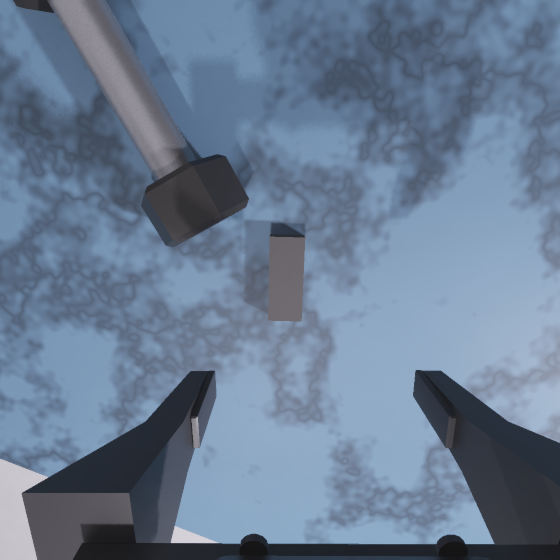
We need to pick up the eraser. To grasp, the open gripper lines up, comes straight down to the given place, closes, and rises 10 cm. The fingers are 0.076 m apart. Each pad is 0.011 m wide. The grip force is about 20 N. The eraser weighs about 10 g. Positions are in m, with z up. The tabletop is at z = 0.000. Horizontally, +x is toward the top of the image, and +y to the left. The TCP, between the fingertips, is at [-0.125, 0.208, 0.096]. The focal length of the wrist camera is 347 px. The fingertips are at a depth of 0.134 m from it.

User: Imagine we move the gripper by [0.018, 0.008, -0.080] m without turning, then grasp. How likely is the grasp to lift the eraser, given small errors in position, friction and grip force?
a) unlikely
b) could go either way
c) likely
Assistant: a
